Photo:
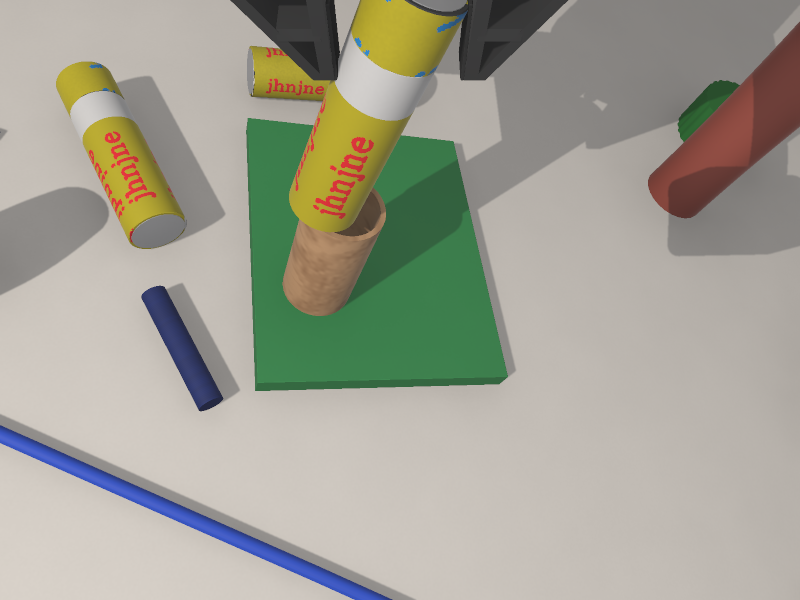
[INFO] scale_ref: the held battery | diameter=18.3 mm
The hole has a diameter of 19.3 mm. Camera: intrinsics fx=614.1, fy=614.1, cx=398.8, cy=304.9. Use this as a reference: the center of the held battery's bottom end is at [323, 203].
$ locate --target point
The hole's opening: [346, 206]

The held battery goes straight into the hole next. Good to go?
No. Swing the held battery's back end 4.3 deg left and 2.5 deg towards the camera, pivoting on its leading end. Move the held battery 5.9 mm right and 4.6 mm away from the camera. Then push it straight in.
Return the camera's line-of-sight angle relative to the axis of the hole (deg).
39.5
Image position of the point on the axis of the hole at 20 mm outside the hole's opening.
[364, 156]
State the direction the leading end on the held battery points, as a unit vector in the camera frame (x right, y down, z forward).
[-0.37, 0.48, 0.80]
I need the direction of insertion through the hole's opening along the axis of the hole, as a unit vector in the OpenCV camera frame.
[-0.30, 0.47, 0.83]
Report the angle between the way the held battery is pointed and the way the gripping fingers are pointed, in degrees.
22.5
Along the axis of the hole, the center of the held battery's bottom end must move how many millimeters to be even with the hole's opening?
3.3 mm
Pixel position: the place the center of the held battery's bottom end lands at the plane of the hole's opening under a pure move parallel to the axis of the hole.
[321, 211]
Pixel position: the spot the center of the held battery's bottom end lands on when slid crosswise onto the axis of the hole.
[349, 198]
